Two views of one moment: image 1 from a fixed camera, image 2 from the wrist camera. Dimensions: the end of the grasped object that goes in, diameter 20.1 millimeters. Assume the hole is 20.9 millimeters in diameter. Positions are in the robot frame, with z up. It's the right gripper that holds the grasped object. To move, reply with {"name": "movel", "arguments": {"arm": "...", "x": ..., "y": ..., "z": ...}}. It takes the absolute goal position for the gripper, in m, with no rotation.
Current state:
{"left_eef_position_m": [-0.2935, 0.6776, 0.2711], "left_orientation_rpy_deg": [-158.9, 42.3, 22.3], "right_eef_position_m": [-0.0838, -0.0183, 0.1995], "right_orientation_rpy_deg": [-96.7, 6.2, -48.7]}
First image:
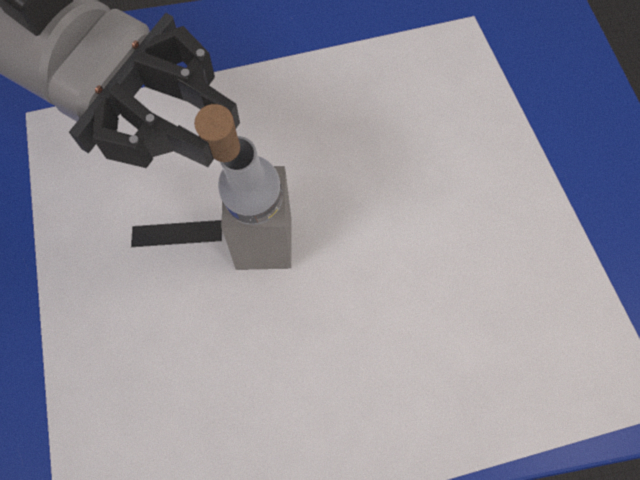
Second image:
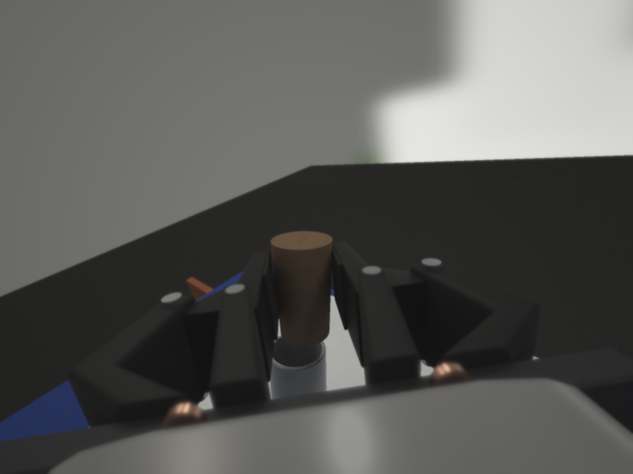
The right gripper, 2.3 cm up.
{"name": "movel", "arguments": {"arm": "right", "x": -0.0838, "y": -0.0183, "z": 0.2225}}
